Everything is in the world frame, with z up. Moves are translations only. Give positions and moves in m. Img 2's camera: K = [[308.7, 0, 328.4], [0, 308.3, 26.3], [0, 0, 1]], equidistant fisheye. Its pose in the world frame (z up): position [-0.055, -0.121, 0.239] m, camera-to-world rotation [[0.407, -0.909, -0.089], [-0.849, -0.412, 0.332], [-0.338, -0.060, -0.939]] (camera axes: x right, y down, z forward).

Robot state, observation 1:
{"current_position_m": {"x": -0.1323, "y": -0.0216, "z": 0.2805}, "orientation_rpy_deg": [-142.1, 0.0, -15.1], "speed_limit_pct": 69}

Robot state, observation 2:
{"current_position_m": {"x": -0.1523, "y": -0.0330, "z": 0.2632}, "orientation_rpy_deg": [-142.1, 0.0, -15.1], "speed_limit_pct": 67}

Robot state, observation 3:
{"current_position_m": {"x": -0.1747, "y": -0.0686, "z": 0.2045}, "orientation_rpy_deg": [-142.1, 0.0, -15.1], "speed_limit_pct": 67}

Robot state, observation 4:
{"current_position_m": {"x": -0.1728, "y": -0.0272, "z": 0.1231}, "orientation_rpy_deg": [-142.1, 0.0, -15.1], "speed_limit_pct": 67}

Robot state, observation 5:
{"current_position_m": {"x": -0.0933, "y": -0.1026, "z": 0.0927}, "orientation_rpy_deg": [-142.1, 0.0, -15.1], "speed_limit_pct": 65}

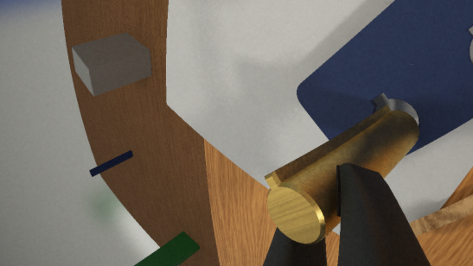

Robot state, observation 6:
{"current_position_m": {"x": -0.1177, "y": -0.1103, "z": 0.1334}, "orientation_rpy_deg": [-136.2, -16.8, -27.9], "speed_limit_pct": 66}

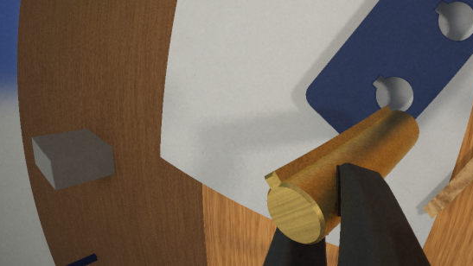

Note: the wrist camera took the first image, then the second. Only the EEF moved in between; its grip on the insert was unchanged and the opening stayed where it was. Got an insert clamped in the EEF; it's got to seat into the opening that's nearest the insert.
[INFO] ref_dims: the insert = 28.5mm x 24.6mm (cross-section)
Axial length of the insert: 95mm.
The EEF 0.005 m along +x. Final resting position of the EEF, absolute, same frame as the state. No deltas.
{"x": -0.1127, "y": -0.1103, "z": 0.1334}
